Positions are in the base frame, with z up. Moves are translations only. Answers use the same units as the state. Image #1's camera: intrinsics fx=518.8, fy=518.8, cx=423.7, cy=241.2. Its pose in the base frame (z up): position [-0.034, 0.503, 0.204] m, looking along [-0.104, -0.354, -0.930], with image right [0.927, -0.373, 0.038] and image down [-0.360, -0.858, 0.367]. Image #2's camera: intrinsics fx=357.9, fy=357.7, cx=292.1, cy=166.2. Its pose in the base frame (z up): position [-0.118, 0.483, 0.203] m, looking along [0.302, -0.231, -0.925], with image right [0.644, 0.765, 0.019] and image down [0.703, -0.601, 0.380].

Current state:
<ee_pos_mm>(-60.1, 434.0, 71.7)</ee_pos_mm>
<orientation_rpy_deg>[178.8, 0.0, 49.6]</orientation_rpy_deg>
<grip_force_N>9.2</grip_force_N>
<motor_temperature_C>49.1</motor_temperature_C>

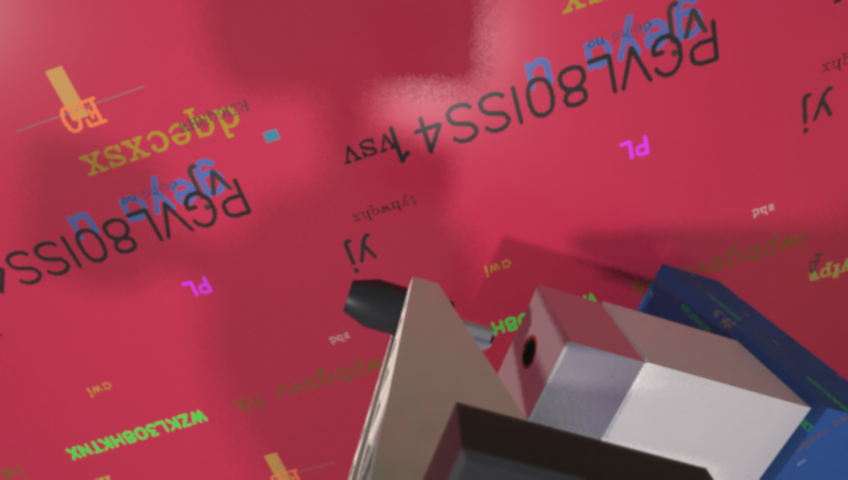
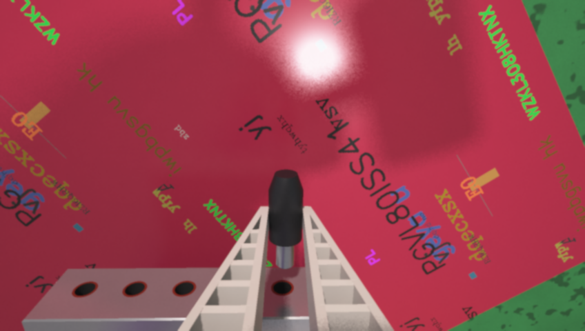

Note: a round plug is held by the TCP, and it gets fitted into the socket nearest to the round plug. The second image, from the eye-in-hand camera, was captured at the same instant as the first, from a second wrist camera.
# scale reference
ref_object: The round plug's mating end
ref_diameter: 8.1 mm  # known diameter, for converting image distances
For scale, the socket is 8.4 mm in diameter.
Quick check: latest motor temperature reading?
49.1 C
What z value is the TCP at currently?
71.7
